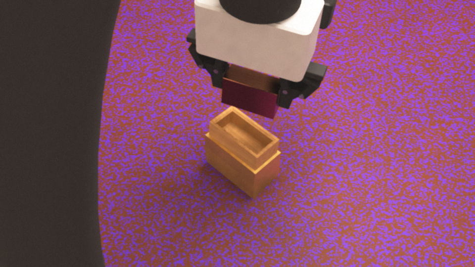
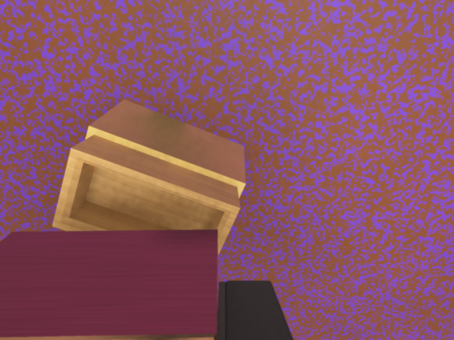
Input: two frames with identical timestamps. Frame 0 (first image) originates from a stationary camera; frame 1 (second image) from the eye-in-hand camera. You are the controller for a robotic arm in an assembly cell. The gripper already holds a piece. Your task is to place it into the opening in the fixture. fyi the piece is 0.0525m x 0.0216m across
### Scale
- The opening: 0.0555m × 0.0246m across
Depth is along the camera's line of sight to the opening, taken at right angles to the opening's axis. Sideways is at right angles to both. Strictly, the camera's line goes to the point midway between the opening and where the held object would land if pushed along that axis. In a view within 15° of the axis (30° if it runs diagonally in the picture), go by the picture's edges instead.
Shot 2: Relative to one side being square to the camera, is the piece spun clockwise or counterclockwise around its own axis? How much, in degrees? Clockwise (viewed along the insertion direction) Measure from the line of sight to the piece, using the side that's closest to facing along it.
28° counterclockwise

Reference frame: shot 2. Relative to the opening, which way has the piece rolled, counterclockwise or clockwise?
Counterclockwise

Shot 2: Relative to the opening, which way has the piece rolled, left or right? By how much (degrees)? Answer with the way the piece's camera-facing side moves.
22° left

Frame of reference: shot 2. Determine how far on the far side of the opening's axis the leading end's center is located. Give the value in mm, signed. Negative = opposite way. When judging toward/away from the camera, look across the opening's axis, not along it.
-5.1

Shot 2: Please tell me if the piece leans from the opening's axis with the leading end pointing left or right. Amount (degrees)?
0°

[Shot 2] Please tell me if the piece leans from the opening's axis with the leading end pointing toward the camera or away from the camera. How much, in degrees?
0°

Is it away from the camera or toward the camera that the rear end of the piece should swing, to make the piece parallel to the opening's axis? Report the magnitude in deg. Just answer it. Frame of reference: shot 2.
0°

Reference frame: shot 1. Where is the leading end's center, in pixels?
(250, 103)

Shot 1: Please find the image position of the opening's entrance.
(244, 130)

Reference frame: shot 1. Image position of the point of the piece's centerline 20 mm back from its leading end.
(252, 88)

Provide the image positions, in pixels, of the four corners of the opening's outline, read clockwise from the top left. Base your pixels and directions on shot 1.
(215, 121), (232, 109), (273, 139), (256, 152)

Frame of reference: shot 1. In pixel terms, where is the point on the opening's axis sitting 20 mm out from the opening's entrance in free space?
(245, 117)

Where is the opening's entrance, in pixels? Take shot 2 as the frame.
(145, 217)

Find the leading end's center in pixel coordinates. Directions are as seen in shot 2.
(121, 264)

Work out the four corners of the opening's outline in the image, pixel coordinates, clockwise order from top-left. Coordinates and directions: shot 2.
(81, 164), (224, 214), (202, 263), (66, 220)

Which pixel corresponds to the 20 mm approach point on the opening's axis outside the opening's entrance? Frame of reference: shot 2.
(131, 247)

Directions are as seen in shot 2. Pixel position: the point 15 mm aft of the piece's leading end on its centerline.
(100, 306)

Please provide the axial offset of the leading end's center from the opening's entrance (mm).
35.0

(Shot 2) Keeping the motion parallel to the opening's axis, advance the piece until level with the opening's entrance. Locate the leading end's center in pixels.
(149, 206)

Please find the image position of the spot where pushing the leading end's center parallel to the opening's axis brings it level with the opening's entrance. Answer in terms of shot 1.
(247, 127)

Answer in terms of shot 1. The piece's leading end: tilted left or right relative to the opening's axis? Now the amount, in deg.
0°
